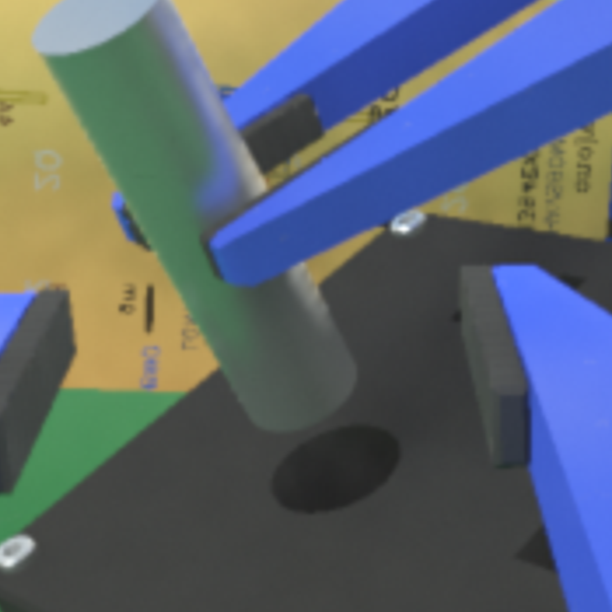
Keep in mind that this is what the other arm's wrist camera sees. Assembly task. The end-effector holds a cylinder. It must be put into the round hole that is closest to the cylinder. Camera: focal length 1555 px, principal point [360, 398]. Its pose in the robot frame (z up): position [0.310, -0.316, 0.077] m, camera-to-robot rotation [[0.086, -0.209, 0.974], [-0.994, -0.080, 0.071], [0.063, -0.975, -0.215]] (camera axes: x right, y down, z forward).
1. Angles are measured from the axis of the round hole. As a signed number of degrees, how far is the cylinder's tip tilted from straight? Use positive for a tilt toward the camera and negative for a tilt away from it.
-7°
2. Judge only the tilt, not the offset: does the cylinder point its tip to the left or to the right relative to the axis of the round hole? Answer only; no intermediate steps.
Right
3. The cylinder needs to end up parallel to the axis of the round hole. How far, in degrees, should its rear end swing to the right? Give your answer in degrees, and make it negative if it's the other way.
5
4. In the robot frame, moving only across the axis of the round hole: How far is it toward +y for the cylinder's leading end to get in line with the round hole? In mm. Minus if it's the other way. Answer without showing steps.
-0.1
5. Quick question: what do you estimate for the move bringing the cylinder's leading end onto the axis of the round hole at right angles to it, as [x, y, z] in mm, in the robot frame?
[0.1, -0.1, 0.1]
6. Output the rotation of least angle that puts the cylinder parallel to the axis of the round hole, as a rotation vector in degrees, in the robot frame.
[3, 8, -2]
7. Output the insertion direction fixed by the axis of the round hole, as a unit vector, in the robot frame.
[0.38, -0.33, -0.86]
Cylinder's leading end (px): [301, 388]
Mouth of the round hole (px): [335, 467]
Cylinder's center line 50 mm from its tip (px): [113, 41]
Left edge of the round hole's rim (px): [272, 493]
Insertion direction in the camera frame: [0.30, 0.79, 0.54]
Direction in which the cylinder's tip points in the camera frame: [0.35, 0.69, 0.63]
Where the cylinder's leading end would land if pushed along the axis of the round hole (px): [334, 468]
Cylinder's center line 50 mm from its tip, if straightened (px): [144, 5]
